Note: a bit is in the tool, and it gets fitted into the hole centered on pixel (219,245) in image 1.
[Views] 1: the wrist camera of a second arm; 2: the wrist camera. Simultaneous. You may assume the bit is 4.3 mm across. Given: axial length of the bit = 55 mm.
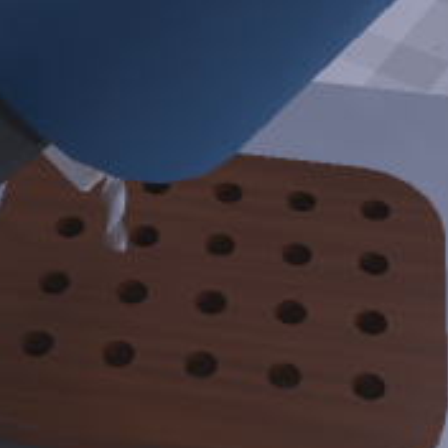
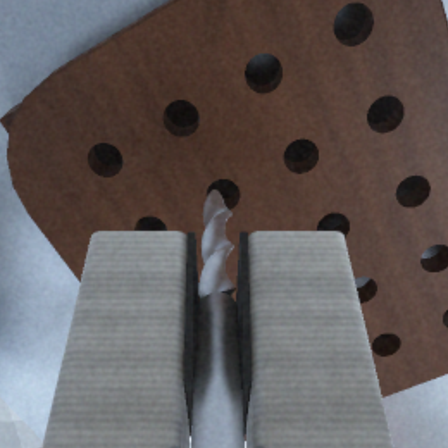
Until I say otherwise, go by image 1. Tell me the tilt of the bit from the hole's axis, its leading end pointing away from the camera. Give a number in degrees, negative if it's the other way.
0
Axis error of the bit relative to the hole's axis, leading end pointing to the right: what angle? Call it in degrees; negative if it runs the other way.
1
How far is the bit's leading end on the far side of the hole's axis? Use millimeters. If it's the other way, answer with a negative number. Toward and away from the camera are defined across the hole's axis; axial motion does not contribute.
-11.5
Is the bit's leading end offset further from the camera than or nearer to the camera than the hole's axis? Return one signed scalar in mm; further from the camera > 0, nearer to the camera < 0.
-11.5
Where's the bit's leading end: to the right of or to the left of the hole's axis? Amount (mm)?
Left, 19.1 mm
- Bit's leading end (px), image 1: [114, 246]
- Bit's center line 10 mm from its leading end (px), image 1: [113, 205]
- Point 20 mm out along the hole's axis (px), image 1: [225, 166]
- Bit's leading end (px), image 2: [217, 202]
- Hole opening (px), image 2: [333, 228]
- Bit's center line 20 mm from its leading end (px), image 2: [217, 264]
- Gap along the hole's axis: 10.8 mm
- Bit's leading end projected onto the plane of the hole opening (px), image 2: [217, 176]
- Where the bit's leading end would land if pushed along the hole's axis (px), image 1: [114, 287]
